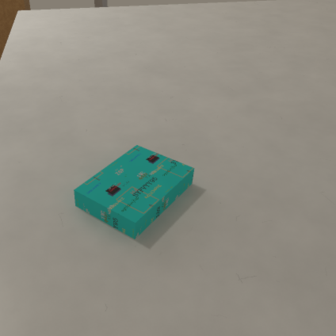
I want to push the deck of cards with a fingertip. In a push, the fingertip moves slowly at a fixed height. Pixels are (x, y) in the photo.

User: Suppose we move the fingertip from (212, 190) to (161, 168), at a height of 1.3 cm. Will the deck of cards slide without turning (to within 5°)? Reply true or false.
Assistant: false
